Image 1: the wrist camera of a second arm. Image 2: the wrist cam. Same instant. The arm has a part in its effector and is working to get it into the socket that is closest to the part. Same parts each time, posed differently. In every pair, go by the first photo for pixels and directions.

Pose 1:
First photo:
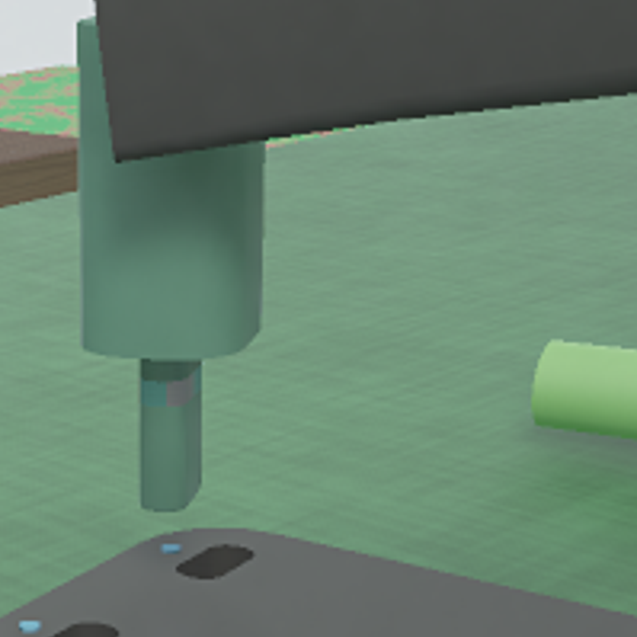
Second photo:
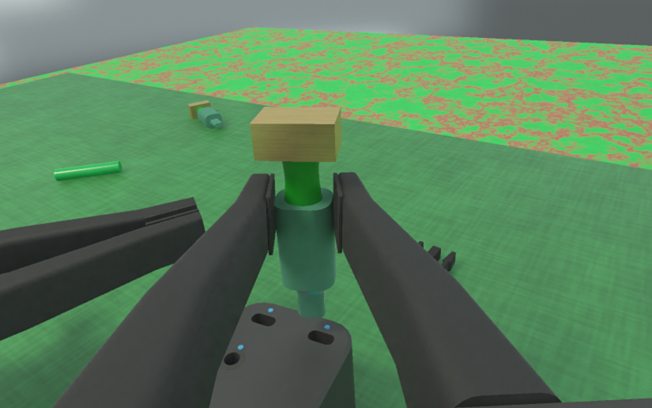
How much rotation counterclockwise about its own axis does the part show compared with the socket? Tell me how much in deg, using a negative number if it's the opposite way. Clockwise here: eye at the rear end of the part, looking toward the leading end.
+18

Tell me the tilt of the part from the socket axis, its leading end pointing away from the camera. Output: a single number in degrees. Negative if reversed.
-1

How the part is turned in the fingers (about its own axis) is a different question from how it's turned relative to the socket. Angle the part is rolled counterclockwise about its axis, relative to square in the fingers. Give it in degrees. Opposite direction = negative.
-11

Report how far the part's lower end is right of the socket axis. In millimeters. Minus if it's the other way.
-4.6
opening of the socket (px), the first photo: (215, 561)

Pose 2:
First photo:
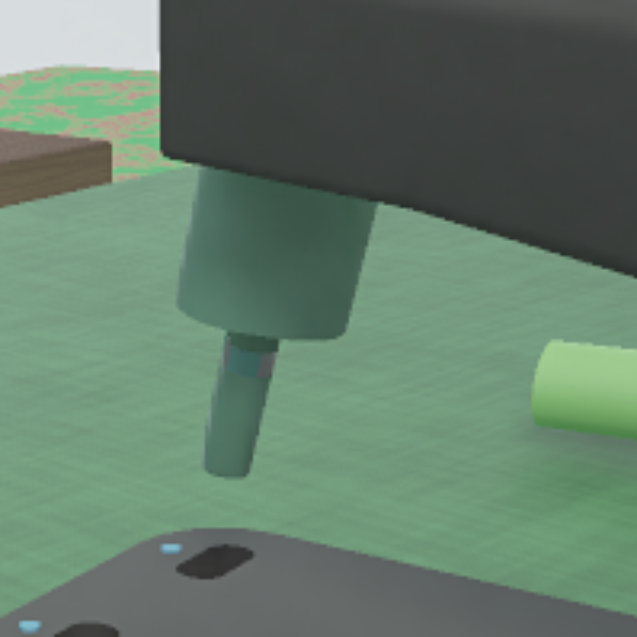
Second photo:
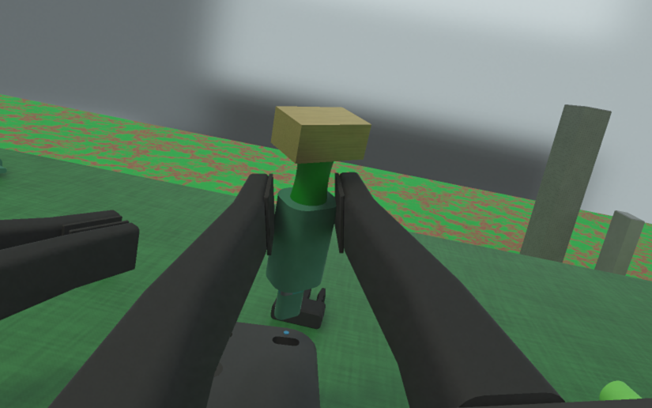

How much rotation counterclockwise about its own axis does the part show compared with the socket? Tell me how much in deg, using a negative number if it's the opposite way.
+30

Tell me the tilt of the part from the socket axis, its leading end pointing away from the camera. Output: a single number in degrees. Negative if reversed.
+6

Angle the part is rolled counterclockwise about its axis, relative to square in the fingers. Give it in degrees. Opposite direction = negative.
+29

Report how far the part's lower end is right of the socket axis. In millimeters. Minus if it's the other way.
+0.7
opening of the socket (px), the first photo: (215, 561)
